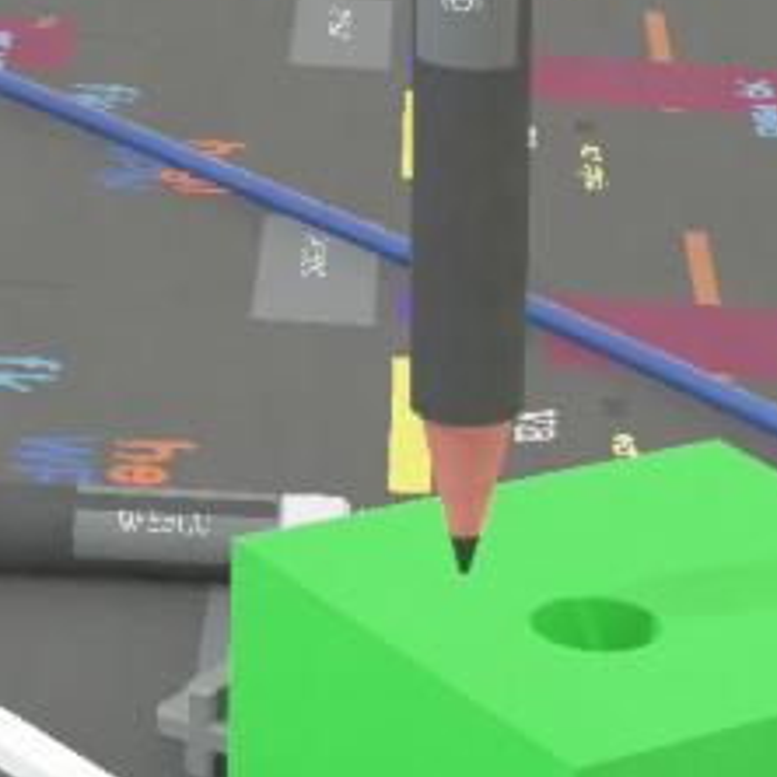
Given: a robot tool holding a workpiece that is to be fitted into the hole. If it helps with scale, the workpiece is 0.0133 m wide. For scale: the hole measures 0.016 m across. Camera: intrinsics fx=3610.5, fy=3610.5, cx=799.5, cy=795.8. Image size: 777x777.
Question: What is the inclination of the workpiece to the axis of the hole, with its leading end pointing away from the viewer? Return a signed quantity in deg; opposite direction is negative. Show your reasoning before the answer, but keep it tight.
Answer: If it were straight, the workpiece would be seen about 67° from end-on
It's seen about 65° from end-on
Its tail end leans 67 - 65 = 2° toward the viewer, so its leading end points away from the viewer
=> 2
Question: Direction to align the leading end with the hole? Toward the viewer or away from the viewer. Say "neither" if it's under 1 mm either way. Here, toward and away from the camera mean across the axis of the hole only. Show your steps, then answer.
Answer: Leading end at (464, 571), hole at (596, 623)
Gap along the axis ≈ 6.8 mm
Pushed straight in, it lands at (461, 624)
Its miss has a component of 9.3 px toward the viewer
Scale that way ≈ 3.42 px/mm
Offset = 9.3 / 3.42 = 2.7 mm
=> Away
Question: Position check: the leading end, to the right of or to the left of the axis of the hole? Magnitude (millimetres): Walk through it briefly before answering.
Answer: Leading end at (464, 571), hole at (596, 623)
Gap along the axis ≈ 6.8 mm
Pushed straight in, it lands at (461, 624)
Its miss has a component of 134.6 px to the left
Scale that way ≈ 8.41 px/mm
Offset = 134.6 / 8.41 = 16.0 mm
=> Left, 16.0 mm
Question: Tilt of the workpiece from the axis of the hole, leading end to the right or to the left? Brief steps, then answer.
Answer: Leading end at (464, 571)
50 mm back along its center line: (470, 164)
If it were straight, that would be at (486, 160)
The difference has a component of 15.3 px to the left
At about 9.01 px/mm, that's 15.3 / 9.01 = 1.7 mm
Its tail end leans asin(1.7 / 50) = 2° that way, so its leading end points to the right
=> Right
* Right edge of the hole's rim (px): (662, 628)
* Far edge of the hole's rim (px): (596, 597)
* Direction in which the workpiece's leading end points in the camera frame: [-0.06, 0.88, 0.48]
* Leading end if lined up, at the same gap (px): (600, 571)
